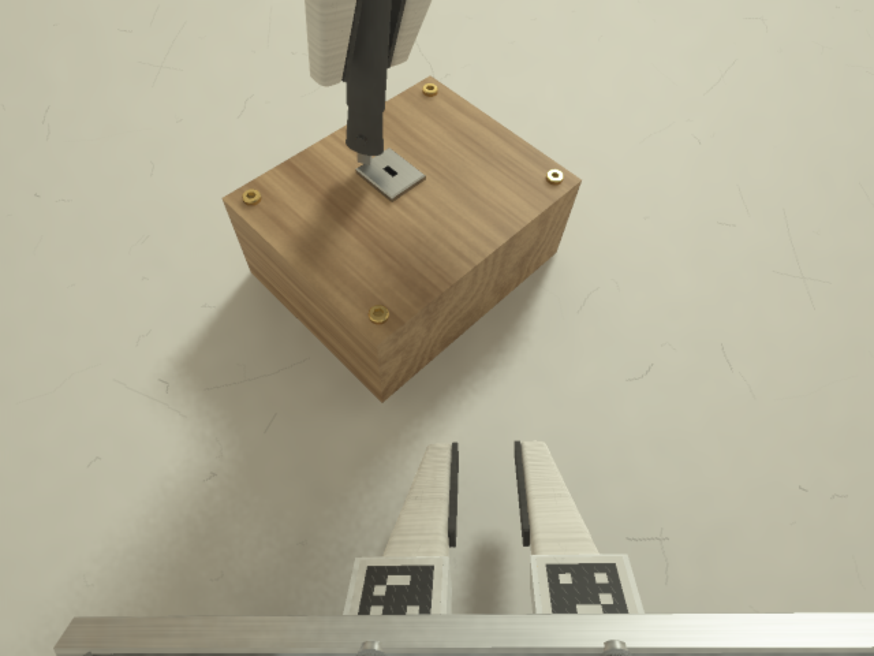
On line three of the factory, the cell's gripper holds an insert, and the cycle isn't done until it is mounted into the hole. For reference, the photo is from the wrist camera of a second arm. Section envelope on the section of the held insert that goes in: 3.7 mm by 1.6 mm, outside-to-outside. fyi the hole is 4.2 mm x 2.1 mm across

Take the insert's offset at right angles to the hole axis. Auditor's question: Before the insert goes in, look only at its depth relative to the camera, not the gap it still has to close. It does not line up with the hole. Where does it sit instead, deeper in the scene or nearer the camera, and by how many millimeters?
Deeper in the scene, 3.5 mm

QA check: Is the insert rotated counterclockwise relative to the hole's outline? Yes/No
Yes

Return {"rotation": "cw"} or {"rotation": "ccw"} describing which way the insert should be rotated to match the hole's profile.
{"rotation": "cw"}

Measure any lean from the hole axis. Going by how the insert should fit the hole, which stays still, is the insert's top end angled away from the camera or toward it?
The top end is angled 3.5 degrees toward the camera.

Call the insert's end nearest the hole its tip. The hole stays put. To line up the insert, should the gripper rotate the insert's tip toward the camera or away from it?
Rotate the tip 3.5° toward the camera.

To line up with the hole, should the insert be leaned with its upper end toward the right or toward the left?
Its upper end should be leaned toward the left.

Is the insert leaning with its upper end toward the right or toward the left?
Its upper end is leaning toward the right.

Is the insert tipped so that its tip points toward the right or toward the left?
Its tip points toward the left.

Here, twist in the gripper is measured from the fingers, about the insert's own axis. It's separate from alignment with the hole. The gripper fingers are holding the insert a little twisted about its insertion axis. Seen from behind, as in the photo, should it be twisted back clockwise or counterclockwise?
Clockwise

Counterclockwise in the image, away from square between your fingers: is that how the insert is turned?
Yes

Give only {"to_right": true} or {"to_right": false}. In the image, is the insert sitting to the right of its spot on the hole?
{"to_right": false}
